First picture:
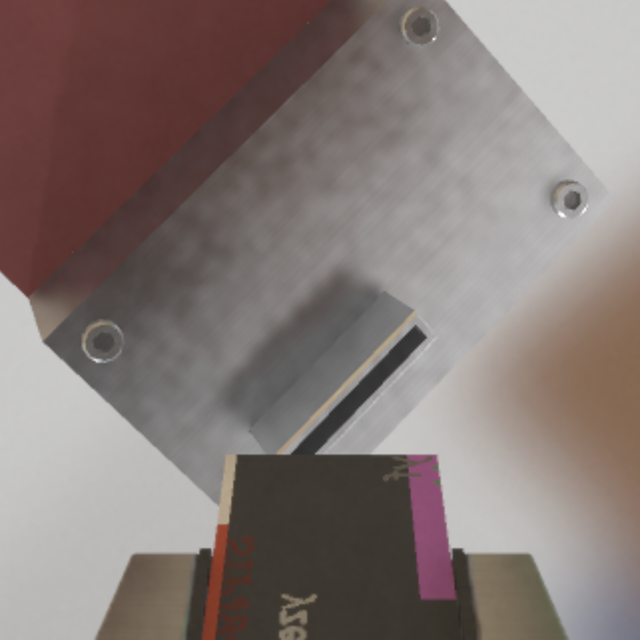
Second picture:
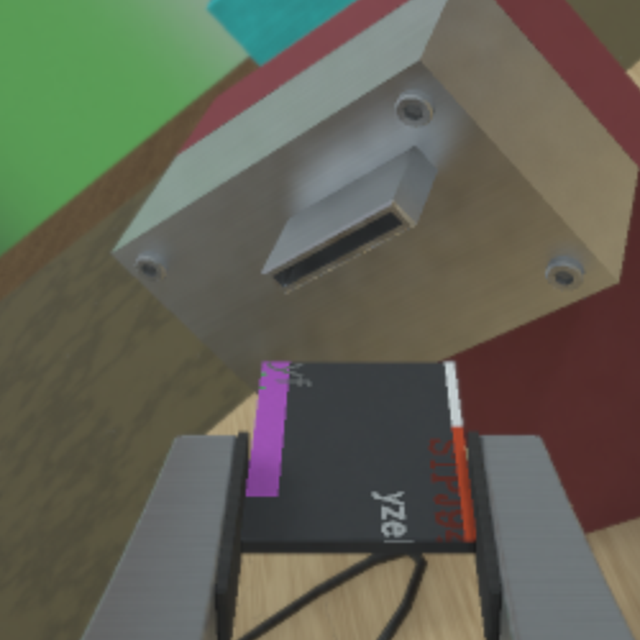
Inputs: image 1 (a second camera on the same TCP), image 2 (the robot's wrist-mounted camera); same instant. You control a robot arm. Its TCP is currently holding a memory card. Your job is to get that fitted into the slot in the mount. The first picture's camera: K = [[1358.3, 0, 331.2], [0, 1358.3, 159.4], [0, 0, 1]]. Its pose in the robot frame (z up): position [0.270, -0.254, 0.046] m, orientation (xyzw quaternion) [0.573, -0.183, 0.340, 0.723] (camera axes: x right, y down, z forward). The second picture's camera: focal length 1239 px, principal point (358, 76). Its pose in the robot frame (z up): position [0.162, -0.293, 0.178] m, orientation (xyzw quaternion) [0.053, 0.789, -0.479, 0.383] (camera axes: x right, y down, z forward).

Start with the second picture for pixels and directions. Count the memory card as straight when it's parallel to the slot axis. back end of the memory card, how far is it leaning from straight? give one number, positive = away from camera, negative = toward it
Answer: -18°

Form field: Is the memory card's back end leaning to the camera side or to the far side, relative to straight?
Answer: The back end leans 18° to the camera side.

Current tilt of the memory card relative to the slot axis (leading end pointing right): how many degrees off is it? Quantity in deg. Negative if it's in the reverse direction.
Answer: -11

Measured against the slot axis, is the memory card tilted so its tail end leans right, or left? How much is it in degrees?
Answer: 11° right

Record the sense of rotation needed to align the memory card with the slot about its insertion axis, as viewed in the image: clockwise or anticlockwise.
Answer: anticlockwise

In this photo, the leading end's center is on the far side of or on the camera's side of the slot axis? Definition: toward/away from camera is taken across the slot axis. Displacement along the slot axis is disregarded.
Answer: camera's side

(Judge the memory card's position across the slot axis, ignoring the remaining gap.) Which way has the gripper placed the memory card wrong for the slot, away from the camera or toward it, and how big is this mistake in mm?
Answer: Toward the camera, 3.5 mm.
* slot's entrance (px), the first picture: (356, 397)
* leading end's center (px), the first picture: (331, 461)
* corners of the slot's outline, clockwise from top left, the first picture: (415, 324), (427, 337), (297, 472), (284, 459)
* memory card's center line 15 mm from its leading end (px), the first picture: (331, 542)
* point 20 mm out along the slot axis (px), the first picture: (408, 445)
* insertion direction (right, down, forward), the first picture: [-0.28, -0.11, 0.95]
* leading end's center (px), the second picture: (358, 368)
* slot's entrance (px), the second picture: (335, 251)
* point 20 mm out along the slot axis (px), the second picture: (289, 351)
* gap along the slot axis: 0.0209 m
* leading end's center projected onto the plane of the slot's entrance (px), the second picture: (400, 260)
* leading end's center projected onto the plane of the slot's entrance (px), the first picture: (285, 409)

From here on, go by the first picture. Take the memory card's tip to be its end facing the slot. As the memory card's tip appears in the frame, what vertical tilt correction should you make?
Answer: Tip tilted down

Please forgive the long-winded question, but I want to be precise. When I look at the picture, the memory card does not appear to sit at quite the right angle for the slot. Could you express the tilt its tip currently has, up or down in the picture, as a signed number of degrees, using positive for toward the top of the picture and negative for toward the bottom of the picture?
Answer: +14°
